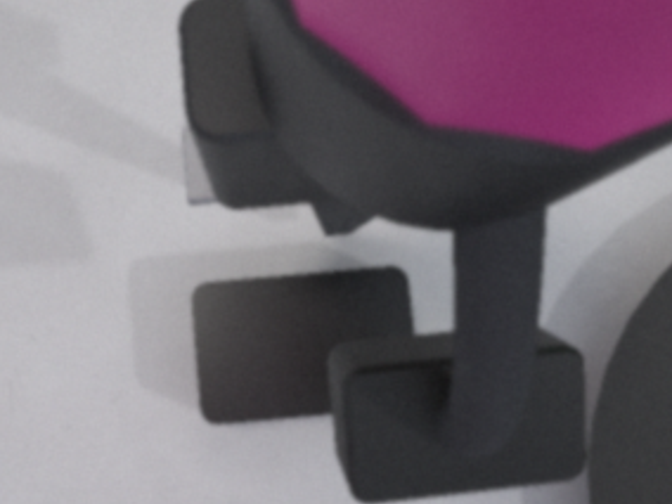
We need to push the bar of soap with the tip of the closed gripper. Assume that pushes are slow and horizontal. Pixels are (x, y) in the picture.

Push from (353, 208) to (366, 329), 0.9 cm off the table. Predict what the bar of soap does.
It slides, and turns clockwise by about 20° (seen from above).
